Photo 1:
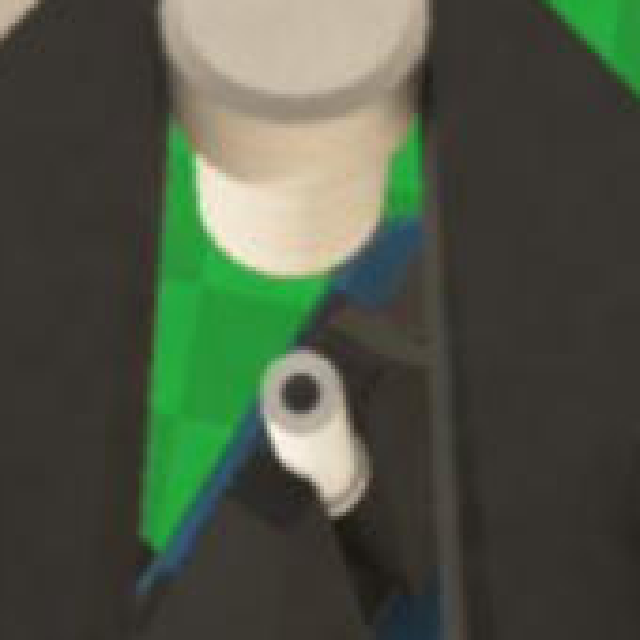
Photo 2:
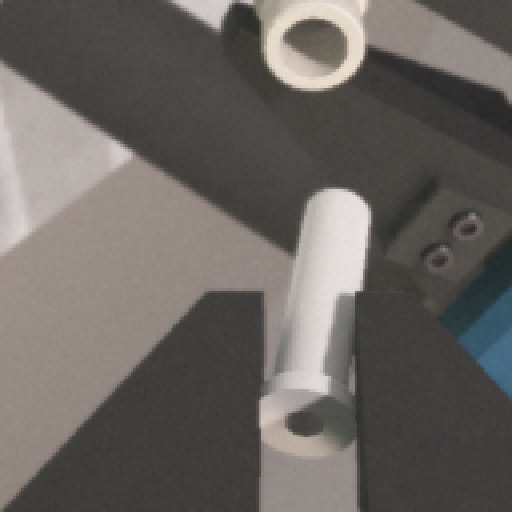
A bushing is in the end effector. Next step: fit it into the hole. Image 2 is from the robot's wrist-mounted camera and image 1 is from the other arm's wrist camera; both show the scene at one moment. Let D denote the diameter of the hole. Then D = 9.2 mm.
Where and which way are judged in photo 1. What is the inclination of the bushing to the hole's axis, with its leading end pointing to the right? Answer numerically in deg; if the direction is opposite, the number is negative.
-5
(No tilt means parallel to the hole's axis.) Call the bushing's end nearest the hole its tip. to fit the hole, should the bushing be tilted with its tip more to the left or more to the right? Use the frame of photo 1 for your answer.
right
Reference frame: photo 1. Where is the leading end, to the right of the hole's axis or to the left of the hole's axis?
Right
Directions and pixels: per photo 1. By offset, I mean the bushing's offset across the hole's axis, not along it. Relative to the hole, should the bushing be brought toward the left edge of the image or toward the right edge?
It should be brought toward the left edge.
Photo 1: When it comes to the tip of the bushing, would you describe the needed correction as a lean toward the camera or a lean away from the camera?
Away
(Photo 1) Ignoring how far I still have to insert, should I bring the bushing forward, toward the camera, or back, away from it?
I should bring it back.
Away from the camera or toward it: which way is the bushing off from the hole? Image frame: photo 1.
toward
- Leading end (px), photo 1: x=300, y=393
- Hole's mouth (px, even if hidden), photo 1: x=291, y=190
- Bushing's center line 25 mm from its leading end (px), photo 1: x=318, y=458
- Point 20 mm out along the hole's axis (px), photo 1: x=289, y=309
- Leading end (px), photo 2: x=337, y=214
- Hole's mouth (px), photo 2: x=313, y=48
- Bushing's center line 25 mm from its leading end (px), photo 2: x=309, y=390
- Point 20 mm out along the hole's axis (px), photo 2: x=319, y=137
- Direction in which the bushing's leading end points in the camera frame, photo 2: [0.11, -0.64, 0.76]
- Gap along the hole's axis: 3.12 cm
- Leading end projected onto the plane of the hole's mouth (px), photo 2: x=325, y=63
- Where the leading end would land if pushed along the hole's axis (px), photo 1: x=307, y=222
